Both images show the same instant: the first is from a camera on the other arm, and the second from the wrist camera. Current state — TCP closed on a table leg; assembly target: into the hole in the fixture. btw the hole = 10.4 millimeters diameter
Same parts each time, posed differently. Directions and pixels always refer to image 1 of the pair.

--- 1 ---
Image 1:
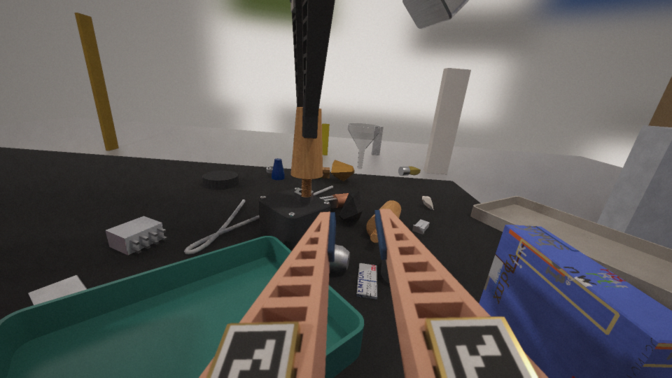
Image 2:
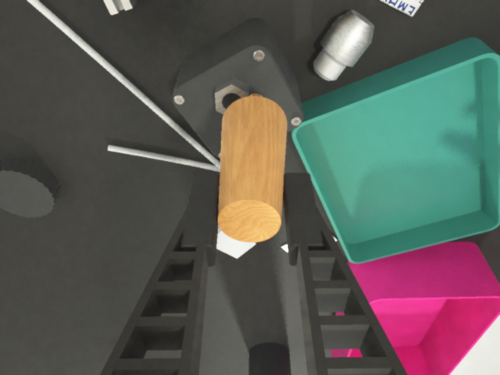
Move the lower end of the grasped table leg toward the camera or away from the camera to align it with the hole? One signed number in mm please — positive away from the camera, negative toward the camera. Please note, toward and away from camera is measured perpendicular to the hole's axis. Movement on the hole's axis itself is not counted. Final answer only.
11.7

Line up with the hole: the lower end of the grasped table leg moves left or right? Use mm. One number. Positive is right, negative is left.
-2.4

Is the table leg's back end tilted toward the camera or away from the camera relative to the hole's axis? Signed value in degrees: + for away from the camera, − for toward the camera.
2

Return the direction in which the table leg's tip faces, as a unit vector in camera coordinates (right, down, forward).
[-0.06, 0.95, 0.31]

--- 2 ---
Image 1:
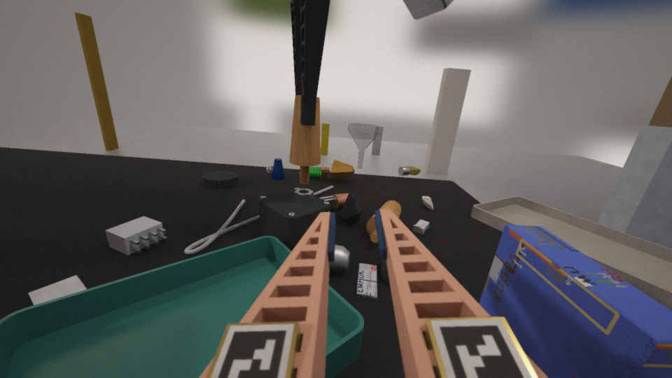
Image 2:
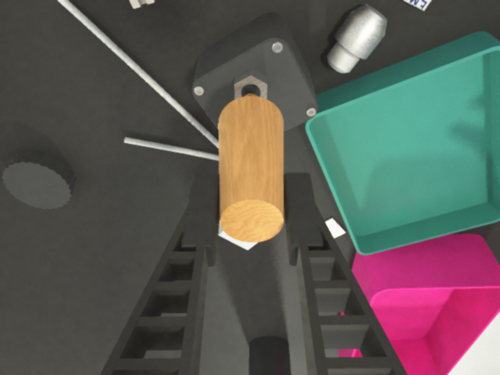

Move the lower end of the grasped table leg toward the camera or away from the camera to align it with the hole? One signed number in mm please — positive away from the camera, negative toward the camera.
0.0

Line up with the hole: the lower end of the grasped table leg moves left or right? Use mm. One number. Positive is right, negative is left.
0.0

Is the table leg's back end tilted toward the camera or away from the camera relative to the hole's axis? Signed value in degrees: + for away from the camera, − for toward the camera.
0

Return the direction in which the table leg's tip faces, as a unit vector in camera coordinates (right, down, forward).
[-0.08, 0.93, 0.35]

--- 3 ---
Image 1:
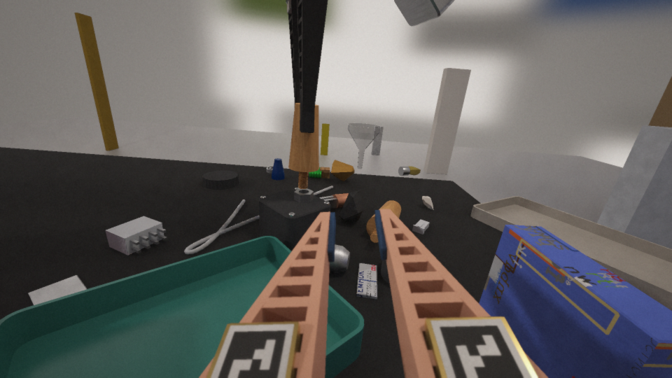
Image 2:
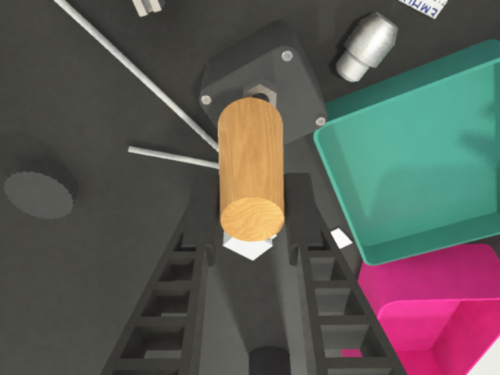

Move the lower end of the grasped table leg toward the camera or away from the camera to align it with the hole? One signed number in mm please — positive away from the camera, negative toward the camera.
-4.8

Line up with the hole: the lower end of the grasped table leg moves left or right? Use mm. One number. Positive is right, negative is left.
1.3

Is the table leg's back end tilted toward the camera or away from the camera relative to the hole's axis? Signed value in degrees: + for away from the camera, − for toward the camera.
0

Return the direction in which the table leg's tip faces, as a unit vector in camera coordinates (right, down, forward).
[-0.09, 0.93, 0.35]

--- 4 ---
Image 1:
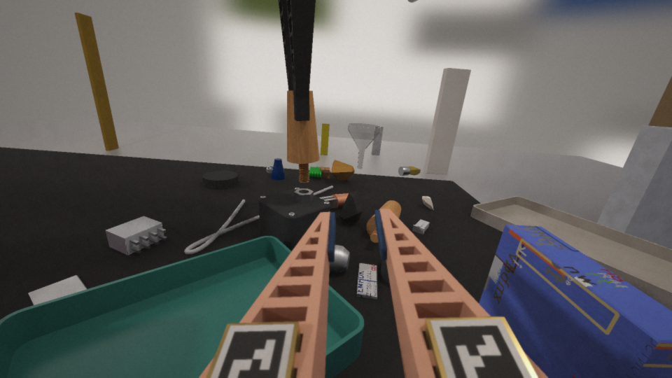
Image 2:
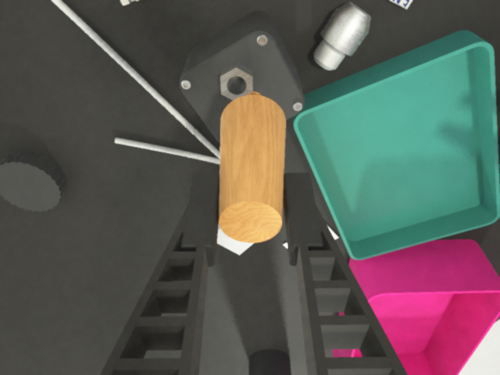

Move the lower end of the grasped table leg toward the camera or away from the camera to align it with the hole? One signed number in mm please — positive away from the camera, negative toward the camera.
9.1

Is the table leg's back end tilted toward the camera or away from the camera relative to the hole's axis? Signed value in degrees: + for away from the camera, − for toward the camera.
1

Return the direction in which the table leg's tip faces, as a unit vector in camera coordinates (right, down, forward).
[0.01, 0.94, 0.35]

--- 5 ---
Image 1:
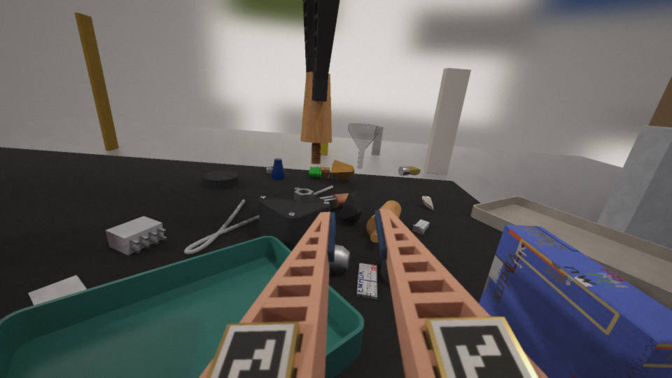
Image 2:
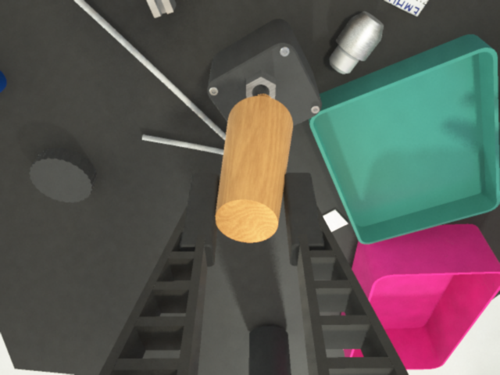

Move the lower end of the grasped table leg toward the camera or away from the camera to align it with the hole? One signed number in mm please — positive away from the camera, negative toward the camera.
-1.5

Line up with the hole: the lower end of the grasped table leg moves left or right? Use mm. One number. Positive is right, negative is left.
-10.4

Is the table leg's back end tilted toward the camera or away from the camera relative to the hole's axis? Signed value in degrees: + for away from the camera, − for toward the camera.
6

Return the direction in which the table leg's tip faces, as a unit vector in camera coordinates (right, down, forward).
[-0.05, 0.97, 0.26]
